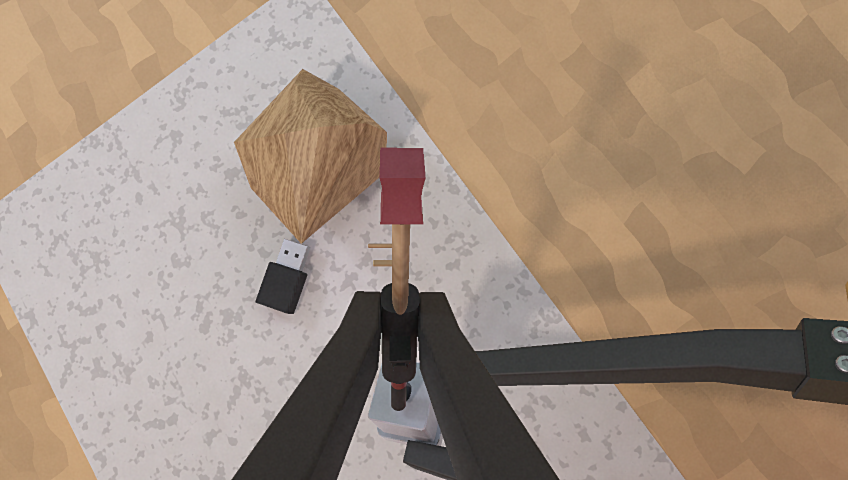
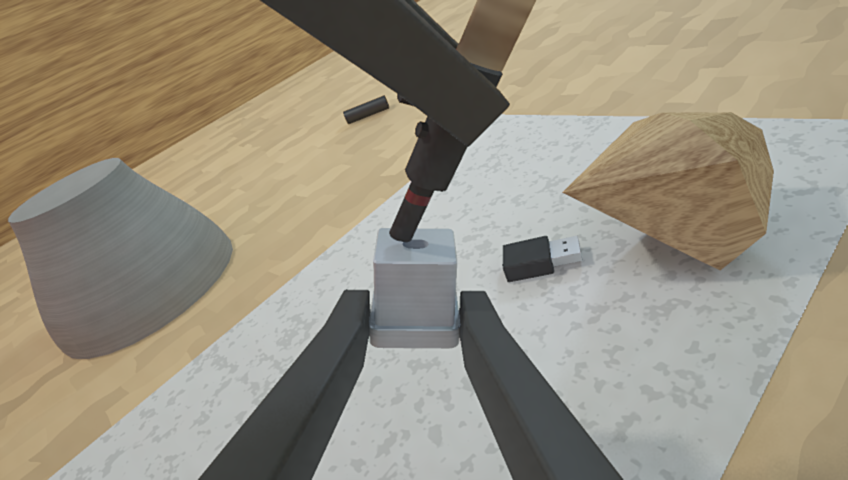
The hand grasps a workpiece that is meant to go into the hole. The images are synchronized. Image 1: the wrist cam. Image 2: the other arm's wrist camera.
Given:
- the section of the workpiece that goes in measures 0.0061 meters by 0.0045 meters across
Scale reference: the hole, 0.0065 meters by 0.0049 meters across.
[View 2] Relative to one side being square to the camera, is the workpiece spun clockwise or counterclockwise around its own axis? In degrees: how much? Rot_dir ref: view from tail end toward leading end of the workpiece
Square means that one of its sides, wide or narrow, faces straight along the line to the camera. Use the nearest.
Counterclockwise, 27 degrees
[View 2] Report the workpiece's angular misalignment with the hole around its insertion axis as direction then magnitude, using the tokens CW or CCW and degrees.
CCW 17
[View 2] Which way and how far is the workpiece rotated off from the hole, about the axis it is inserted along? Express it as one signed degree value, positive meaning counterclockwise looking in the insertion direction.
+17°
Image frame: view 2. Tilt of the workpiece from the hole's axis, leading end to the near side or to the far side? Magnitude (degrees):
Far side, 8 degrees
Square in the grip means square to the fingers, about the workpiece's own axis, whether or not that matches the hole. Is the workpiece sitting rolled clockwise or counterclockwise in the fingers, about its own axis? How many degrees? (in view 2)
Counterclockwise, 1 degree
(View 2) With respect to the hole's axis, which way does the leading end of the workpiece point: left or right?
Left
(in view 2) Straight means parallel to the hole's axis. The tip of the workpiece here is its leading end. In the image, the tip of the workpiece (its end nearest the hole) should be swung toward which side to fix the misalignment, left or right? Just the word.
right
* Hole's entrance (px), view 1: [403, 391]
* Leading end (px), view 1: [398, 402]
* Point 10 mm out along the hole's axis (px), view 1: [396, 382]
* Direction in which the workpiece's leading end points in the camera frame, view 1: [-0.04, 0.76, 0.65]
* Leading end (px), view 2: [400, 236]
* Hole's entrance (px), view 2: [415, 243]
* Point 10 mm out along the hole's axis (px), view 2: [416, 206]
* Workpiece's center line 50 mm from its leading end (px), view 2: [489, 39]
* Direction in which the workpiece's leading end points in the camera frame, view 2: [-0.37, 0.76, 0.53]
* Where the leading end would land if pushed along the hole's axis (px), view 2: [400, 243]
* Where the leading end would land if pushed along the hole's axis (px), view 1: [399, 404]
